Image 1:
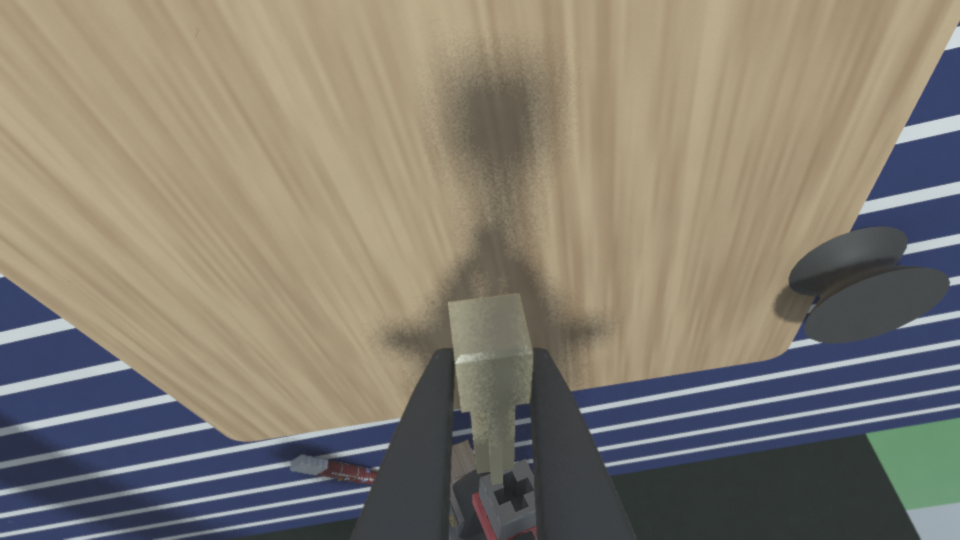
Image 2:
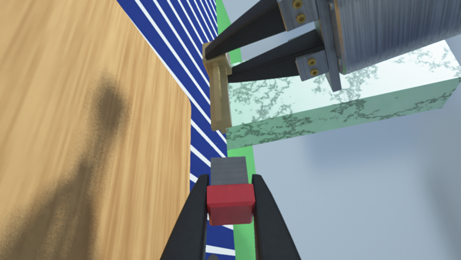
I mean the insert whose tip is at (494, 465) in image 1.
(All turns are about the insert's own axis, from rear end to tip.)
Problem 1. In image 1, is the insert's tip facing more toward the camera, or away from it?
Away
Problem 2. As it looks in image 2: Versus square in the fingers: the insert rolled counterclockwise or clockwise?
Clockwise
